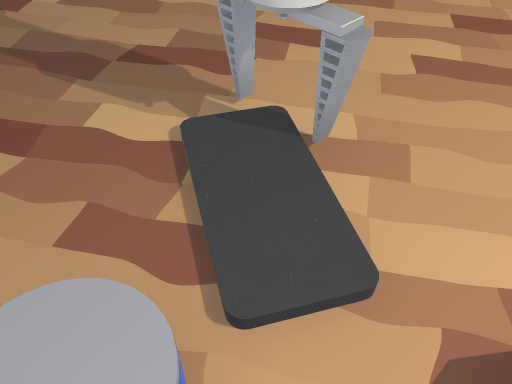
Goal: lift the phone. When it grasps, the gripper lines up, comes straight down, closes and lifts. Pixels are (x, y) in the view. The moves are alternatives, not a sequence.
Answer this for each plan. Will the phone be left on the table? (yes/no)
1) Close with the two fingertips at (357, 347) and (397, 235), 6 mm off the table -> yes
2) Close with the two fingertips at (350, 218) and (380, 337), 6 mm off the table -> yes
